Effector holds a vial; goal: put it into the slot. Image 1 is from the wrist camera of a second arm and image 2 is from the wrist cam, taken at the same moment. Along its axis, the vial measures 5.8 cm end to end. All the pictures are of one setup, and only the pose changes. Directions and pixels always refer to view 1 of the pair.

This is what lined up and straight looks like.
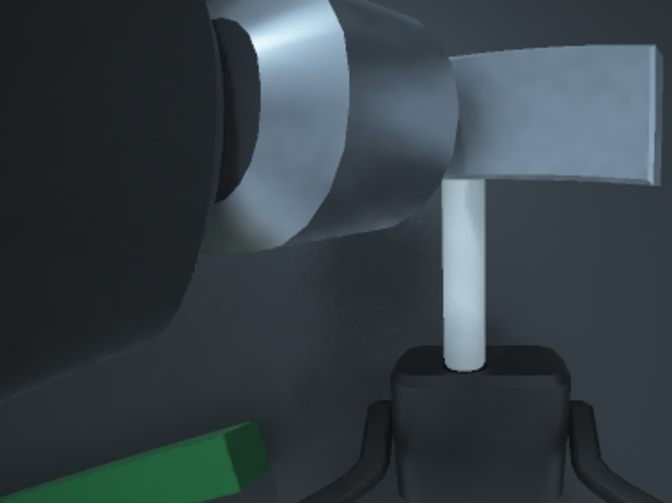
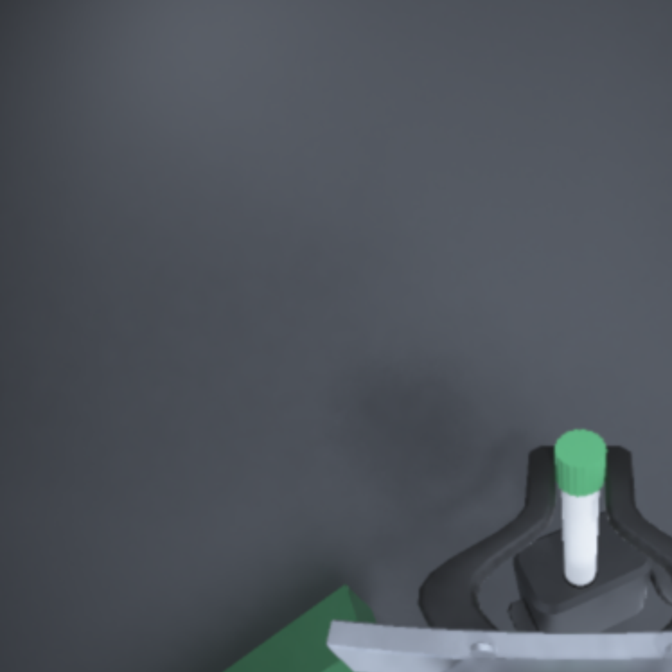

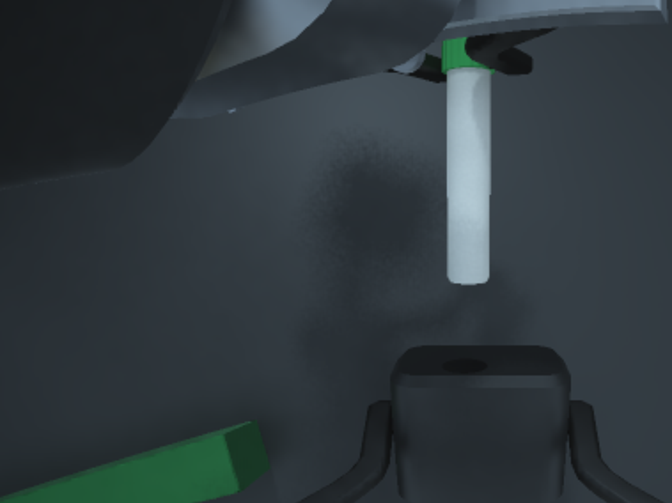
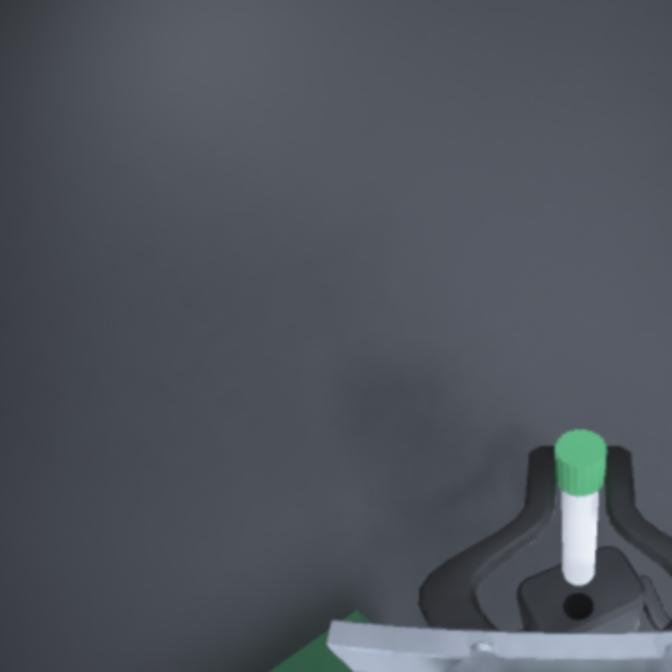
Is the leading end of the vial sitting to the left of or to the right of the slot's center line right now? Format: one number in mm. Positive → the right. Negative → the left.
1.0

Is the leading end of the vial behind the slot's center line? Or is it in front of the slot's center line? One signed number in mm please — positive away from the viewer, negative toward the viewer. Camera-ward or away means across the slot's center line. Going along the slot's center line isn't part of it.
1.9

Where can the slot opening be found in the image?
(464, 365)

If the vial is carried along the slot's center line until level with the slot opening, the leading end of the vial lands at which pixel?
(469, 363)

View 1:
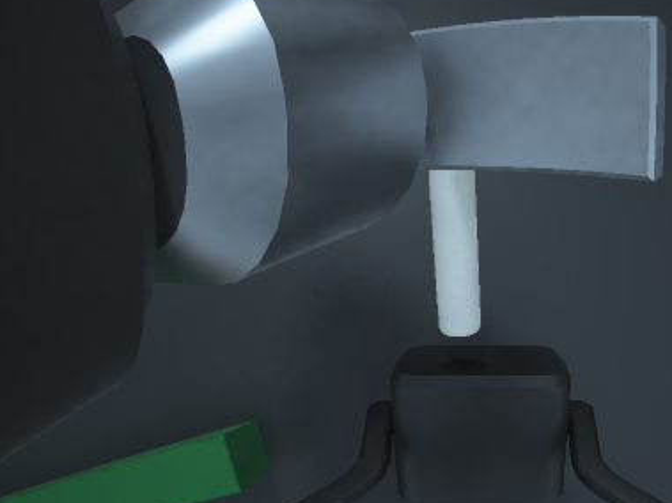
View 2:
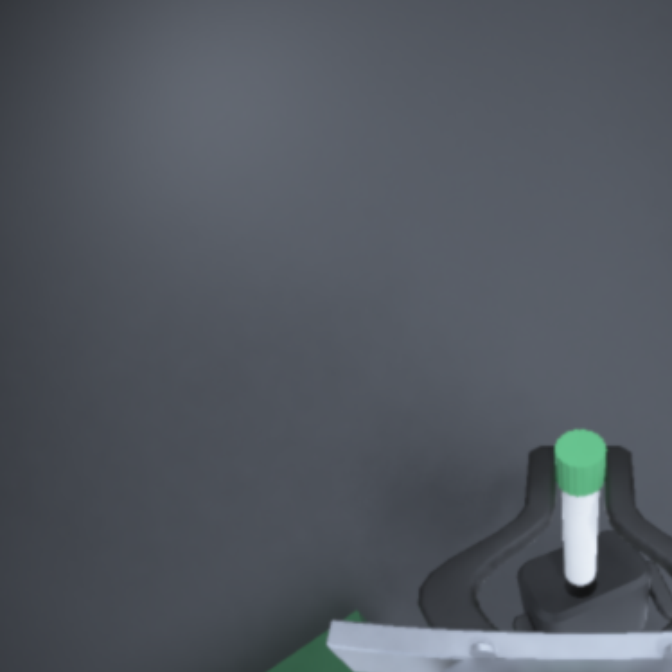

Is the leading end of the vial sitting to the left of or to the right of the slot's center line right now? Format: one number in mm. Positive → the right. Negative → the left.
-0.9

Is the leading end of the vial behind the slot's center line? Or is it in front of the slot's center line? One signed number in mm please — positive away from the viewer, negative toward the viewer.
-1.8

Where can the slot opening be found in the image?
(464, 365)

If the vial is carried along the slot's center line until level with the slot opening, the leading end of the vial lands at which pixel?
(460, 368)
